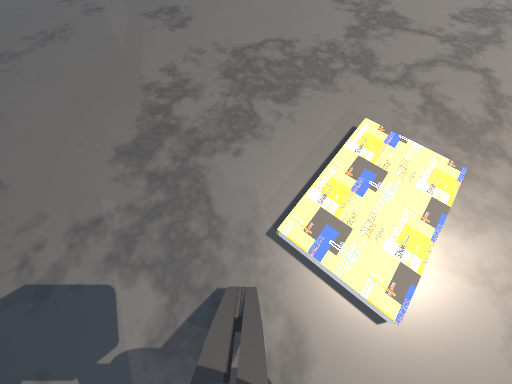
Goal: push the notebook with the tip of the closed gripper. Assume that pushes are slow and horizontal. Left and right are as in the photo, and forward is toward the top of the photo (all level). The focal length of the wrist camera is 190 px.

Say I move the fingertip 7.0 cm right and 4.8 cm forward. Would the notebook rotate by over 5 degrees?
No.

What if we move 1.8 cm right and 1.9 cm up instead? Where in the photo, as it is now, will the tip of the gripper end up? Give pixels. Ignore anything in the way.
(274, 295)
